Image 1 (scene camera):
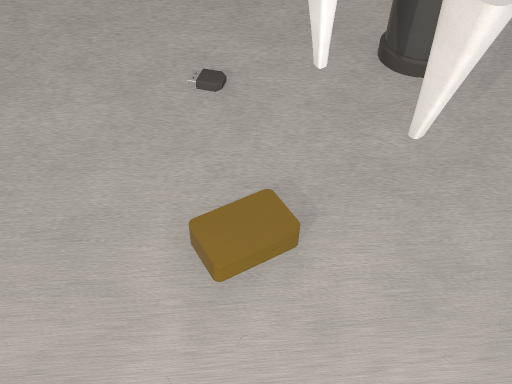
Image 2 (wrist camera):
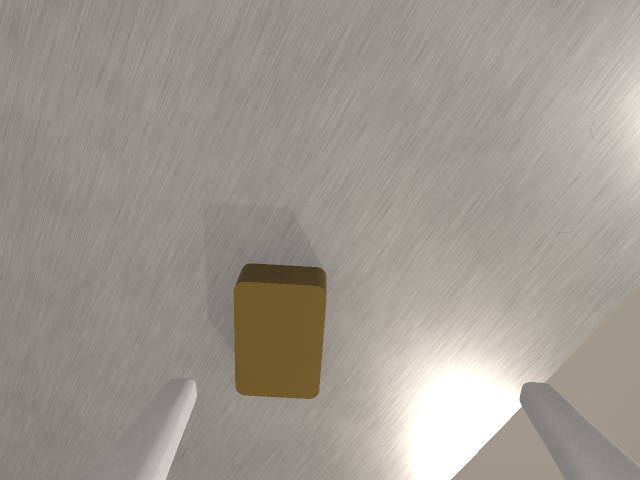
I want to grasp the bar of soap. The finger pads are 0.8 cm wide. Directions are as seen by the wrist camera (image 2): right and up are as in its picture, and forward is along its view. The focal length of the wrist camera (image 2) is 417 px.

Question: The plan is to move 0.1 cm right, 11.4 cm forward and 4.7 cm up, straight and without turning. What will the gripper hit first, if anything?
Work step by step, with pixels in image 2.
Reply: Path of the gripper's tip: (358, 390) to (339, 223)
Height above the table: 13.4 cm to 1.1 cm
Nothing is in the way.
Answer: Nothing
